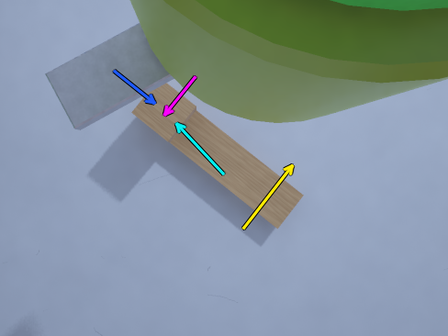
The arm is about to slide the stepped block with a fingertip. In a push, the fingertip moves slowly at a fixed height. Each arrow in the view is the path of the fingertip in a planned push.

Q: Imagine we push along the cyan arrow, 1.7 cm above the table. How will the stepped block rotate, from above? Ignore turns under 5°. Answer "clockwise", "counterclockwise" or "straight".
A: straight
